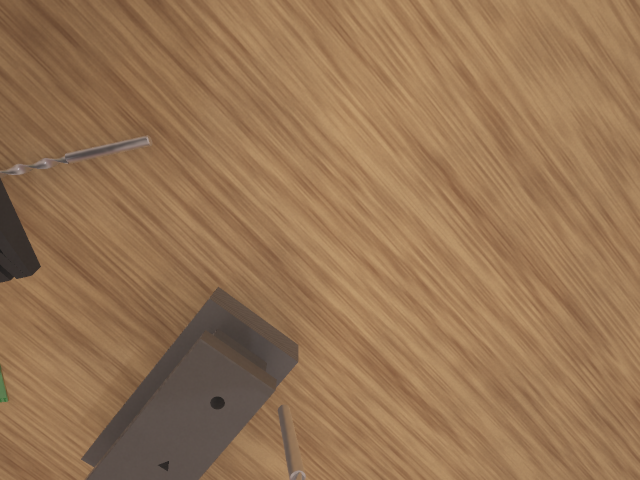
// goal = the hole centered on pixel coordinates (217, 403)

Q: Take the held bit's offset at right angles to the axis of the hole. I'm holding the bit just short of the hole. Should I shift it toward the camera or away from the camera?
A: I should shift it away from the camera.

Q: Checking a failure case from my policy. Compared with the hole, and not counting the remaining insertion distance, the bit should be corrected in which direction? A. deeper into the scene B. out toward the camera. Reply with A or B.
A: A

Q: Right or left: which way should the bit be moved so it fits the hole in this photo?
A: left

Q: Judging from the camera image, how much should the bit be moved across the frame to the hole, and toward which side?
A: 19.9 mm toward the left

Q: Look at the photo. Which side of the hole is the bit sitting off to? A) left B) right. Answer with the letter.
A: B

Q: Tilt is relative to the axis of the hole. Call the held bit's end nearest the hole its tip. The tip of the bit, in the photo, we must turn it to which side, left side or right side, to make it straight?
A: right

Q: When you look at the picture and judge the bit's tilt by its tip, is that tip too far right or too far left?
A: The tip is too far left.

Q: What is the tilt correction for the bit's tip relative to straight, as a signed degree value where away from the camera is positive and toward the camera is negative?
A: -8°

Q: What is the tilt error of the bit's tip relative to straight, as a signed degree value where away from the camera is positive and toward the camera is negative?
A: +8°
